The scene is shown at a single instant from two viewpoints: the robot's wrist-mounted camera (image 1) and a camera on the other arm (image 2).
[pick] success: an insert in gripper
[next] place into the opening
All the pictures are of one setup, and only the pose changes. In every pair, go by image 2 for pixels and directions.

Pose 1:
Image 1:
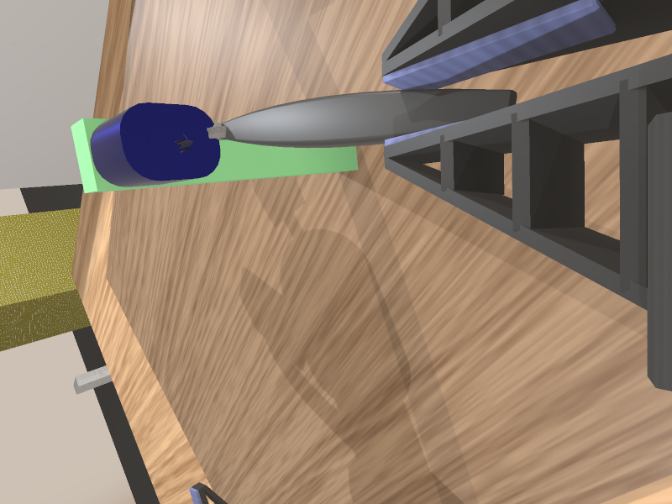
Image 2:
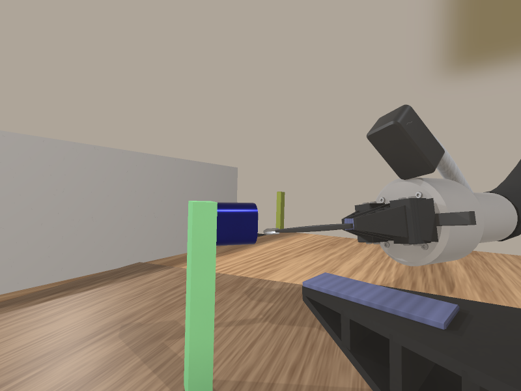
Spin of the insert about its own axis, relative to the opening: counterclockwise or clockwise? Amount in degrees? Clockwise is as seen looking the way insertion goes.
Clockwise, 10°
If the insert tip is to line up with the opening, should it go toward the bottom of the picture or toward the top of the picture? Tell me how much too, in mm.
Up, 3 mm
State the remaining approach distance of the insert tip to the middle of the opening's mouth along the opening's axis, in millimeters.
8 mm

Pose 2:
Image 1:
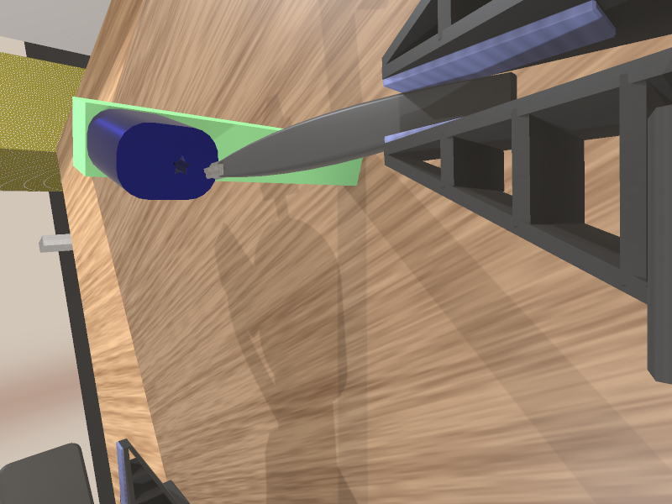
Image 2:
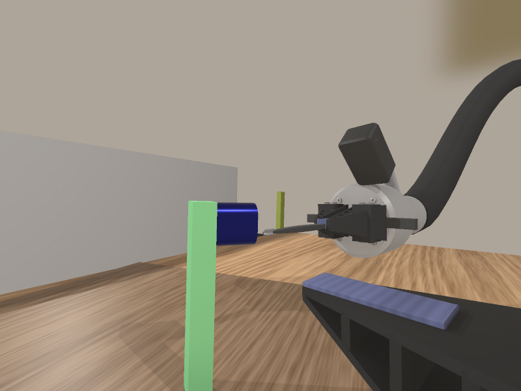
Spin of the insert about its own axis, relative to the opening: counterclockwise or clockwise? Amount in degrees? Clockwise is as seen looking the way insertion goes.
Clockwise, 2°
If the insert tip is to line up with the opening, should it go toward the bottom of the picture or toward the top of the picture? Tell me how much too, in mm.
Up, 4 mm
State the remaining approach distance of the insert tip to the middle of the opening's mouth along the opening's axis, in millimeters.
7 mm

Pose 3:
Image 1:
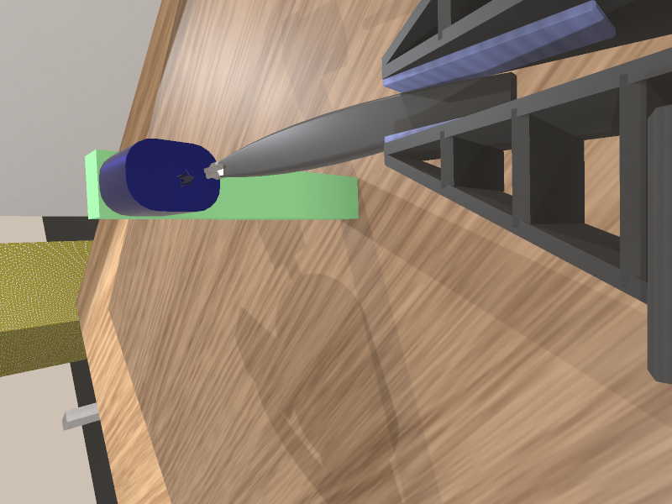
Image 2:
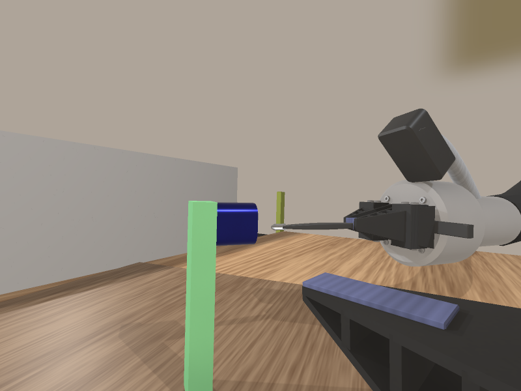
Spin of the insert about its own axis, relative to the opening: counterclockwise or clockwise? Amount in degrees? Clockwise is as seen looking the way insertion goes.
0°
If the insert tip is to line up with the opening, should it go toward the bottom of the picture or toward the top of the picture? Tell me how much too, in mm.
0 mm
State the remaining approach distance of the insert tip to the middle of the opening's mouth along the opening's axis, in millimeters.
13 mm

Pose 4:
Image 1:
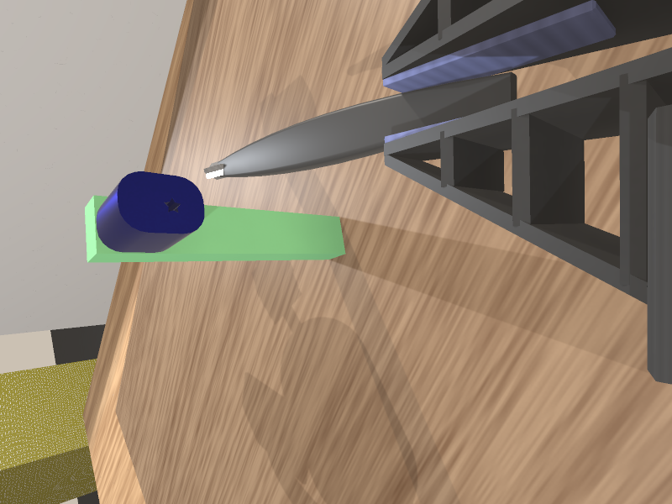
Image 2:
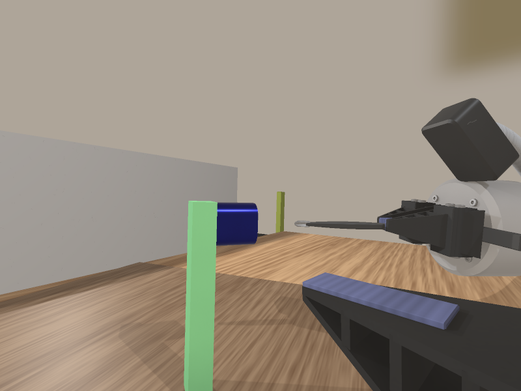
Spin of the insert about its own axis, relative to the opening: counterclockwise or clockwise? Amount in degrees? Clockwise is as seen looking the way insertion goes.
Counterclockwise, 3°
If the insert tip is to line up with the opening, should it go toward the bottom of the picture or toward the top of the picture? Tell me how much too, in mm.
Down, 2 mm
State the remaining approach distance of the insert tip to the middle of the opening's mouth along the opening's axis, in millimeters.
29 mm

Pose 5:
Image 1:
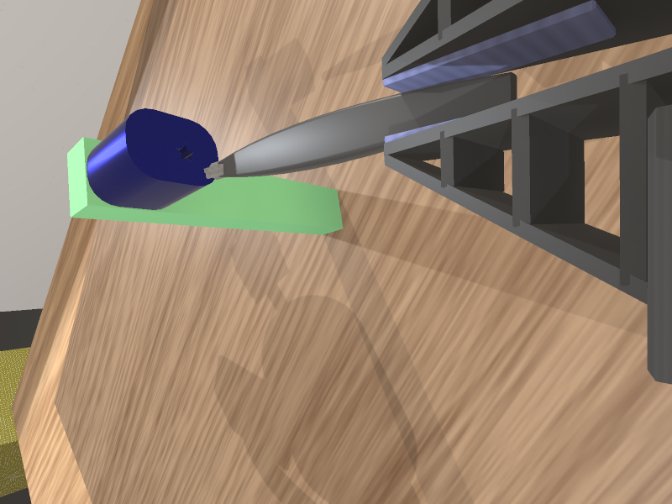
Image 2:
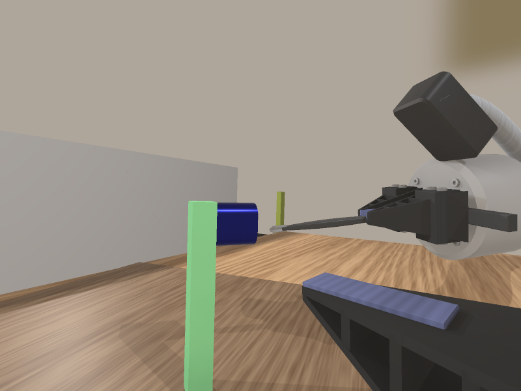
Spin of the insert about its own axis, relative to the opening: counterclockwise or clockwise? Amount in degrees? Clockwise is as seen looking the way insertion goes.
Counterclockwise, 3°
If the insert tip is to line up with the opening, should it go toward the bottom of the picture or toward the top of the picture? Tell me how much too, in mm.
Up, 2 mm
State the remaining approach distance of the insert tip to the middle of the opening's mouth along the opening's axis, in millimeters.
8 mm

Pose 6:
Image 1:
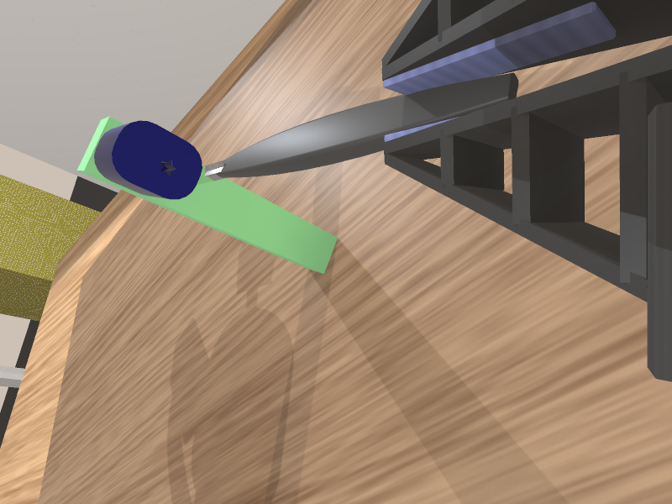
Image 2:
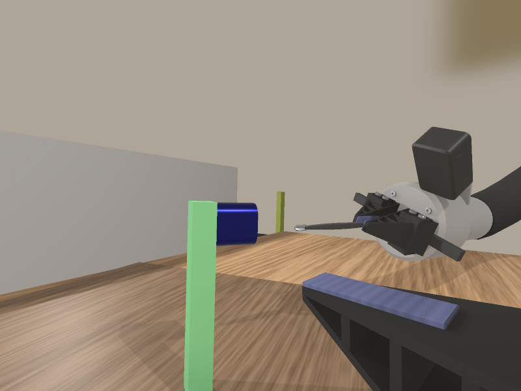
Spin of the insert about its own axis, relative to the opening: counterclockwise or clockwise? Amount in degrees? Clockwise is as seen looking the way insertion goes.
Clockwise, 2°
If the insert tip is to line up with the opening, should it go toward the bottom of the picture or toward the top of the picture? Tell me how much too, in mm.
Up, 1 mm
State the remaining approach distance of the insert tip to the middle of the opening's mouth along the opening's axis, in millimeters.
29 mm
